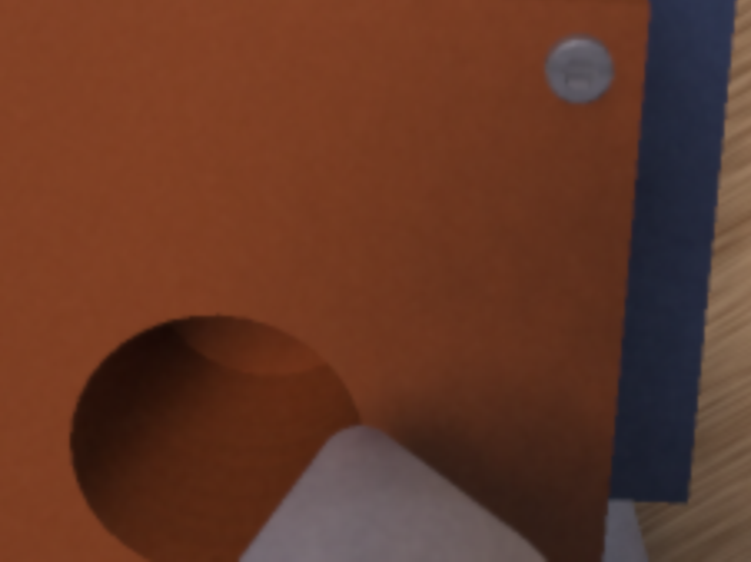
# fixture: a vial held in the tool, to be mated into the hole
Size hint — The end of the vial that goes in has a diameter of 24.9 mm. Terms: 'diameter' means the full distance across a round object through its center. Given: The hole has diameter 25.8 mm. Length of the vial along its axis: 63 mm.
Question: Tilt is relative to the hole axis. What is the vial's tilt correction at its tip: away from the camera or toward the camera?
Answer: The tip needs 7° toward the camera.
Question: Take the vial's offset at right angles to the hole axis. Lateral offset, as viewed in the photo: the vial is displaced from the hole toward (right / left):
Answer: Right
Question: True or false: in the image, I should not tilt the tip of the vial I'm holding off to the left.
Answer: True
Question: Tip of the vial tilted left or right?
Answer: Left
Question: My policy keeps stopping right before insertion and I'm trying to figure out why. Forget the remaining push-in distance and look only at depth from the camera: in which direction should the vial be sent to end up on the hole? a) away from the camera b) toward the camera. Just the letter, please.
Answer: a
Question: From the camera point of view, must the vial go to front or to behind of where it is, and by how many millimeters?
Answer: To behind, 10.9 mm
